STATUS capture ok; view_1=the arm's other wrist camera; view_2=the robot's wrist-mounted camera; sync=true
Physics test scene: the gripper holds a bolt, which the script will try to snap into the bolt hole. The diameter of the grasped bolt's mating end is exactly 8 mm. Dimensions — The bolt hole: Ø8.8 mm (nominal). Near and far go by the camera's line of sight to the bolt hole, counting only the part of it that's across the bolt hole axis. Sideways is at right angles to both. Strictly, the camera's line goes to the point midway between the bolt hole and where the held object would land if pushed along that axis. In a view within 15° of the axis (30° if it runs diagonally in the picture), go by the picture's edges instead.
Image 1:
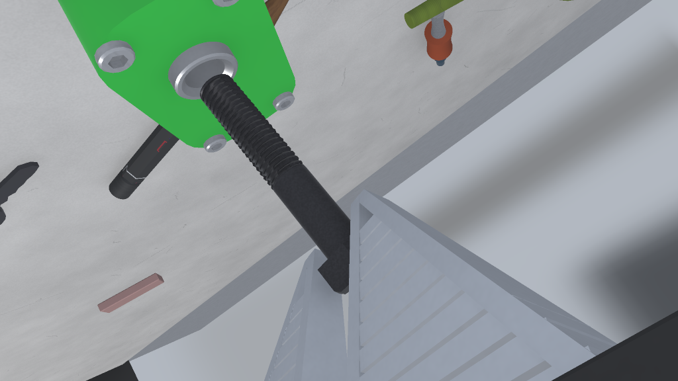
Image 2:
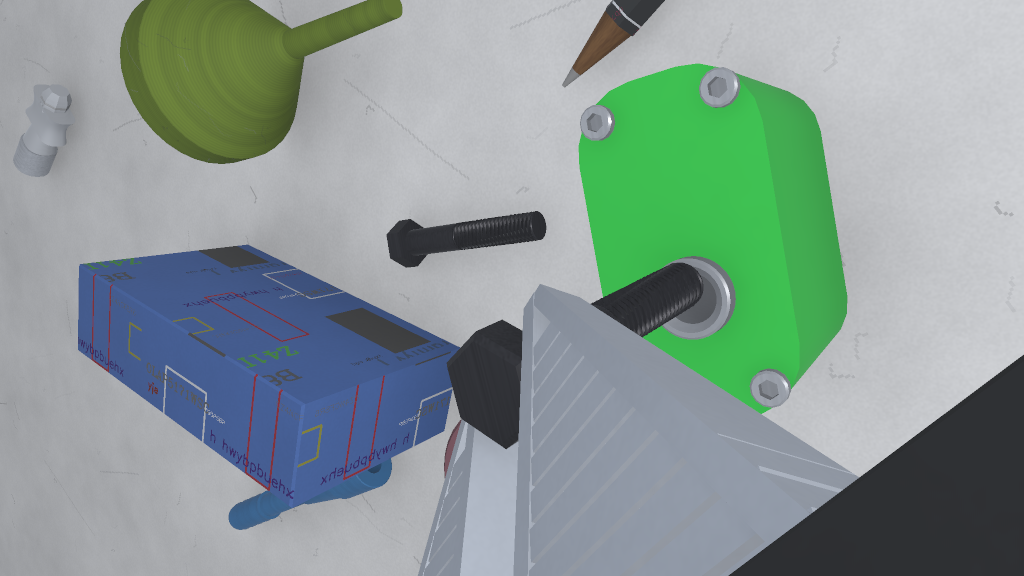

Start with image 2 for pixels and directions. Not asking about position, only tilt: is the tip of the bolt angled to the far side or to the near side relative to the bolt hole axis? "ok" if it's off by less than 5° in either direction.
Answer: near side
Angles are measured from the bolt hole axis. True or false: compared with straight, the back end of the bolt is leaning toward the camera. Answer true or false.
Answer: false
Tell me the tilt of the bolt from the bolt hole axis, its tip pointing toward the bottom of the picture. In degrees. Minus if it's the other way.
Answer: -3
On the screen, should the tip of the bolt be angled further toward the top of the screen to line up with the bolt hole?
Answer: No
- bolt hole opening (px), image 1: (208, 78)
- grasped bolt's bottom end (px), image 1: (215, 87)
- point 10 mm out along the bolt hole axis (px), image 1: (231, 117)
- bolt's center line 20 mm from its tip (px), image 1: (270, 155)
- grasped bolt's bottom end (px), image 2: (682, 284)
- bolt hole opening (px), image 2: (688, 299)
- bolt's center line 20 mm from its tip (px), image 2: (620, 318)
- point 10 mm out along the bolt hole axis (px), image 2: (666, 310)
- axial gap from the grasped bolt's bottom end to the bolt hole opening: 0.001 m
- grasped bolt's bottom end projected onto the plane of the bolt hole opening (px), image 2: (684, 283)
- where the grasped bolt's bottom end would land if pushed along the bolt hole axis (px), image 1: (213, 83)
